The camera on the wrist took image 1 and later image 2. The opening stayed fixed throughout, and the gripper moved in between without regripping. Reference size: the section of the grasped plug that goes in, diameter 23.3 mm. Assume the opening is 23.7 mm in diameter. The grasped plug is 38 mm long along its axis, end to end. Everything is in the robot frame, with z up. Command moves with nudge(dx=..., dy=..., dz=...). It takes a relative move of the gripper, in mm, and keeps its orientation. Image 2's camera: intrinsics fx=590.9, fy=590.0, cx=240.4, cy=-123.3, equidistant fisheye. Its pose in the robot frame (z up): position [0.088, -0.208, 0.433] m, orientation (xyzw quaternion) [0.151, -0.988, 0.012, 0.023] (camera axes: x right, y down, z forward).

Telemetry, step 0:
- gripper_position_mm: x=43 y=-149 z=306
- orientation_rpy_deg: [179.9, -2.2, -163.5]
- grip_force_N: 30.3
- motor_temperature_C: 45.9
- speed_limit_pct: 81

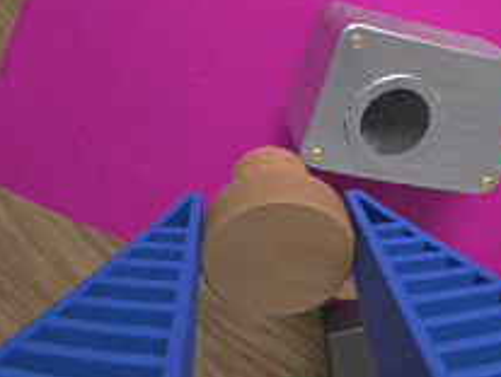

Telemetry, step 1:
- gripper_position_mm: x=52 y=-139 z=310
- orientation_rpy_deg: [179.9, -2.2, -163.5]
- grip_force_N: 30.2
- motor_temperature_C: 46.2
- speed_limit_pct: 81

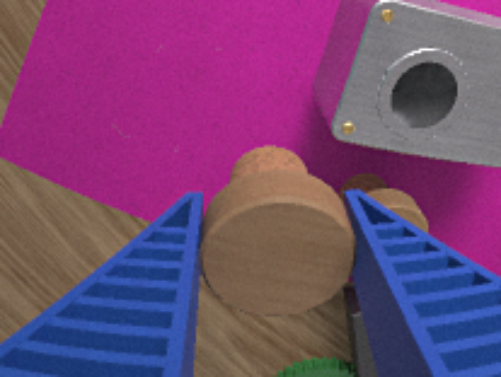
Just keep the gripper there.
nudge(dx=0, dy=0, dz=0)
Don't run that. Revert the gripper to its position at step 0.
nudge(dx=-9, dy=-10, dz=-4)
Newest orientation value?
[179.9, -2.2, -163.5]
